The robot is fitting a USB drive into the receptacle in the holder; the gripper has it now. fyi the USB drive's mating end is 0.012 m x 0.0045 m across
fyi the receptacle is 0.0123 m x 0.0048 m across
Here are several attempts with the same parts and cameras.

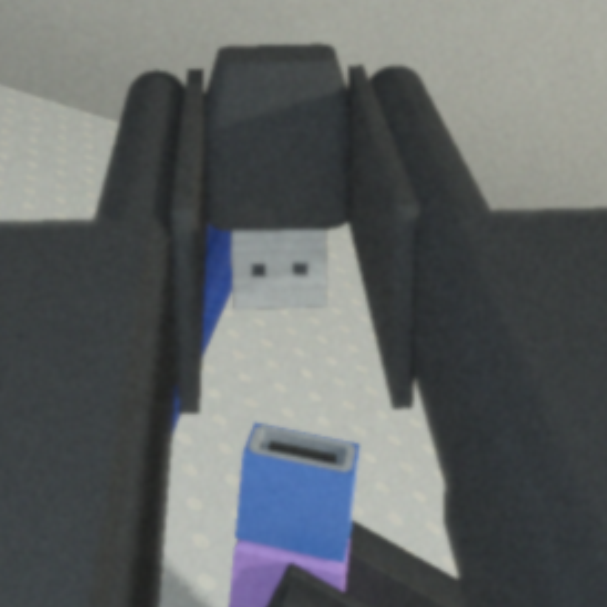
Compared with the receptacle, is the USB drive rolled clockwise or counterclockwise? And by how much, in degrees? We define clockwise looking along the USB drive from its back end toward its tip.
counterclockwise, 14°

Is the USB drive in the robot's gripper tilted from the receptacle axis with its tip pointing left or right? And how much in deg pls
right, 5°

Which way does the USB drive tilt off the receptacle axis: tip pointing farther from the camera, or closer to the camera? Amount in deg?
farther, 7°

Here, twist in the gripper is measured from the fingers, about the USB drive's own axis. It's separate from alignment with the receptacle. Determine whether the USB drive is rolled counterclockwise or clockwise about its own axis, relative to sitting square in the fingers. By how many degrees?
0°

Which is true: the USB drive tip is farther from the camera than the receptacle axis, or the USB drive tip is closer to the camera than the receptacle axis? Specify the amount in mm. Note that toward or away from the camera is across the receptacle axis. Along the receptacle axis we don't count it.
closer, 8 mm

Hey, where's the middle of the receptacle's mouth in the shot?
(302, 448)

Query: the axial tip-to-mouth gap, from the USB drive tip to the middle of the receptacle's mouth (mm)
25 mm

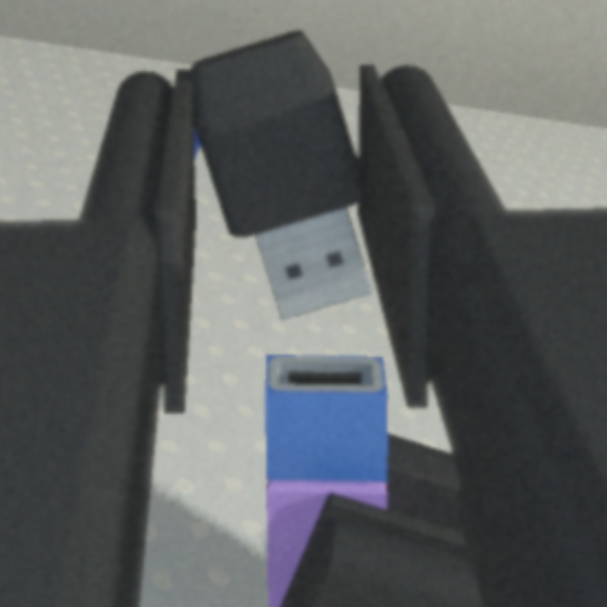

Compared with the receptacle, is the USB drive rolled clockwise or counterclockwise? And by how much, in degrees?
counterclockwise, 4°

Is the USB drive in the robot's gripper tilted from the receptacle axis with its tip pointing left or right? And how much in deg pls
right, 17°

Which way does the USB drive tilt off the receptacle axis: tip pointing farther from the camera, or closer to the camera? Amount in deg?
closer, 8°

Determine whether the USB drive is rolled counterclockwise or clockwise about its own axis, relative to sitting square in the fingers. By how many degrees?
clockwise, 1°

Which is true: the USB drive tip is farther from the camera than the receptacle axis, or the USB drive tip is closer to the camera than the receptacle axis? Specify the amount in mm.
0 mm

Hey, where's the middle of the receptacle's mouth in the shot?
(325, 373)

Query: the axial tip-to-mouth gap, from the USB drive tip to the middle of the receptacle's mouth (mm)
11 mm

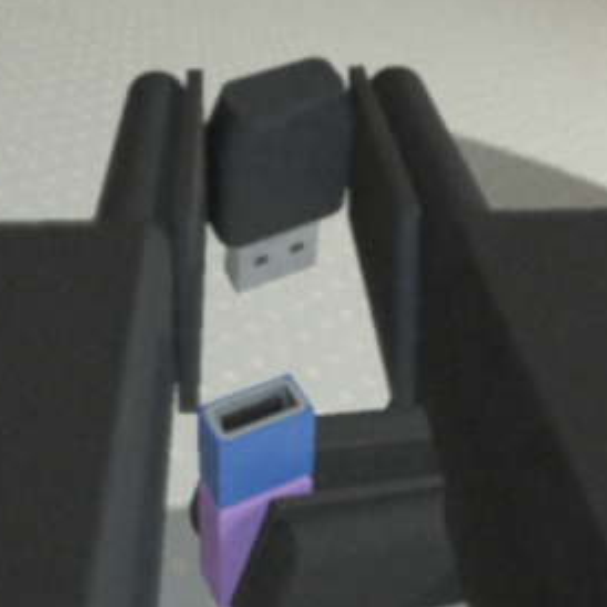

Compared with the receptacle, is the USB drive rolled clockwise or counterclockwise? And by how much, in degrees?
0°

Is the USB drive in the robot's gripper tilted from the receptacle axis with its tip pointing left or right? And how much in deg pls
left, 2°

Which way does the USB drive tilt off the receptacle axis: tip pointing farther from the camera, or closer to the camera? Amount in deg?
farther, 12°

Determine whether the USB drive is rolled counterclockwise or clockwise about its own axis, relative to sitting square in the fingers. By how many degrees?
counterclockwise, 24°

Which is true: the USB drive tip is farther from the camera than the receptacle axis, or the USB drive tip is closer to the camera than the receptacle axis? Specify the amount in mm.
farther, 1 mm

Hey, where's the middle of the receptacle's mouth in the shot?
(255, 408)

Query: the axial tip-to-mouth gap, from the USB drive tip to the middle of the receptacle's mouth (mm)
25 mm

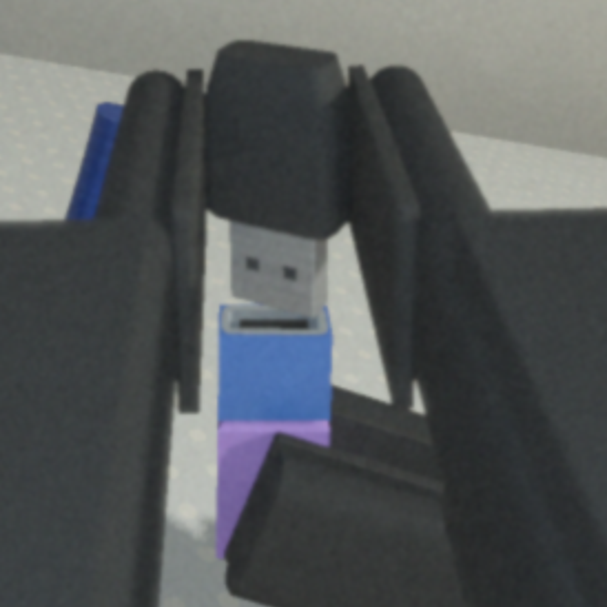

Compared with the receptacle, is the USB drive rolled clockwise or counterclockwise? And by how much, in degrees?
clockwise, 28°

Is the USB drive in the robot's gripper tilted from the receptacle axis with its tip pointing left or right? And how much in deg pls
right, 2°

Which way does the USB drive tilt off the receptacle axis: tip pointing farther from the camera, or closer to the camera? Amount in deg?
farther, 1°

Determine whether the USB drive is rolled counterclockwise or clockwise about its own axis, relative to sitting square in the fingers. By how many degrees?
clockwise, 28°

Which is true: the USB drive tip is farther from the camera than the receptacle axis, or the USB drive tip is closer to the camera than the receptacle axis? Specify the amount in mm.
closer, 7 mm

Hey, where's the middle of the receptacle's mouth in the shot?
(274, 320)

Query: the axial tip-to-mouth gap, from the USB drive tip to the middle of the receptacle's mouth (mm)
7 mm

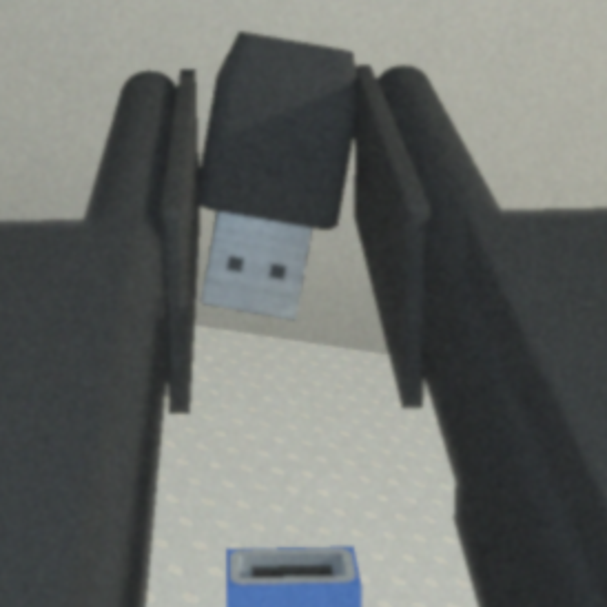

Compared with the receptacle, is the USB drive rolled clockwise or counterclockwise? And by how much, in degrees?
0°

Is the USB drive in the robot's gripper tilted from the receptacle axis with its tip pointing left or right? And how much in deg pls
left, 11°

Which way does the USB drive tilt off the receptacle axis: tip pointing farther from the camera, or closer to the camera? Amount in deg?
0°

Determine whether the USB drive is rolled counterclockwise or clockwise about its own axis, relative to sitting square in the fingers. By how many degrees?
0°

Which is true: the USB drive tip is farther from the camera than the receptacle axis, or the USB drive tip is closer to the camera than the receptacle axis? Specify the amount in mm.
farther, 8 mm

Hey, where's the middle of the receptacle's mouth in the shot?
(291, 565)

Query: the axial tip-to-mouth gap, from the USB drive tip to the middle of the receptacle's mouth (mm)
28 mm

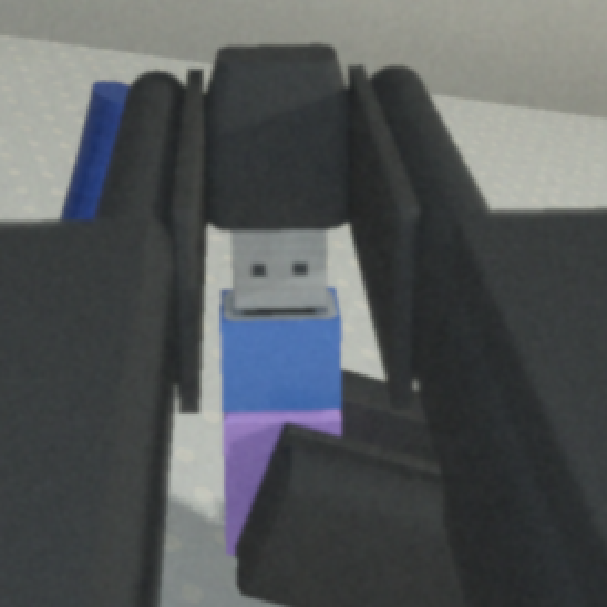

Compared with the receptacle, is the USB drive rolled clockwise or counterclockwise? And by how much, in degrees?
0°

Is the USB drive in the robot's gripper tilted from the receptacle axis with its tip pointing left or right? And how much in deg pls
0°

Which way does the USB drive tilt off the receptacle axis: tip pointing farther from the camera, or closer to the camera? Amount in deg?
0°

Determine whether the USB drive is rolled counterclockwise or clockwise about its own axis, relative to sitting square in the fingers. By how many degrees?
0°

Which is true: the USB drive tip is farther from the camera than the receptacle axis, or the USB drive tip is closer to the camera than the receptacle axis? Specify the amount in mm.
0 mm

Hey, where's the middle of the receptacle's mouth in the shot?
(279, 304)

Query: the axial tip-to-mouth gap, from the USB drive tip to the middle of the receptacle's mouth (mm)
1 mm

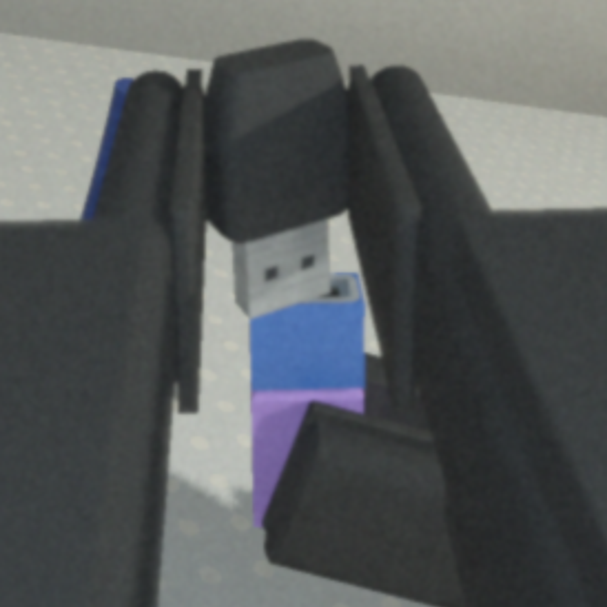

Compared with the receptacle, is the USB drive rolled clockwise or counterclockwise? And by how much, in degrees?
counterclockwise, 26°

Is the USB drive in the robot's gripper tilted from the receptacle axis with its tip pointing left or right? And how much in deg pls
right, 1°

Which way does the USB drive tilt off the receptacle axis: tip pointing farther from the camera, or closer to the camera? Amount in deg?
farther, 2°

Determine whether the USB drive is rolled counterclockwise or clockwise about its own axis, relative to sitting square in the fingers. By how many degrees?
counterclockwise, 26°

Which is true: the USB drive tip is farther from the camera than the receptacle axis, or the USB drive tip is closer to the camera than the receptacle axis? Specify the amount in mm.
closer, 7 mm

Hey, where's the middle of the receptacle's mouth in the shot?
(305, 288)

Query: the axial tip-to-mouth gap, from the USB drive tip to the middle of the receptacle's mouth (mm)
3 mm

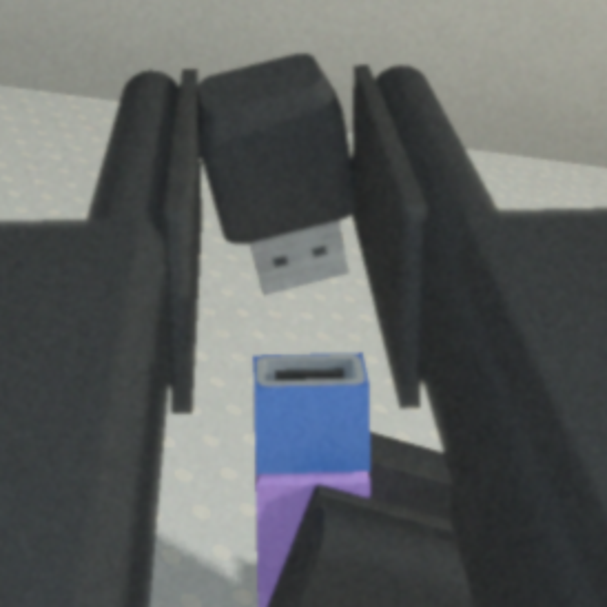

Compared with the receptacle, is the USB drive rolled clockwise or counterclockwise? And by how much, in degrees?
counterclockwise, 6°

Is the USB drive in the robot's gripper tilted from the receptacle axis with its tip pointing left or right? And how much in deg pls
right, 9°

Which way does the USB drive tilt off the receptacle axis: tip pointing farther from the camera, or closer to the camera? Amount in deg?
farther, 21°

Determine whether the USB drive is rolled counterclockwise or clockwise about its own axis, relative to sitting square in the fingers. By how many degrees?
counterclockwise, 8°

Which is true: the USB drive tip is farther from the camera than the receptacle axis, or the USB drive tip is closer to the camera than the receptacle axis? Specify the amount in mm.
farther, 2 mm

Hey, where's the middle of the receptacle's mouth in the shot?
(309, 370)

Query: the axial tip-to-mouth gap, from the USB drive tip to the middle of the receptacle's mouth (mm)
13 mm
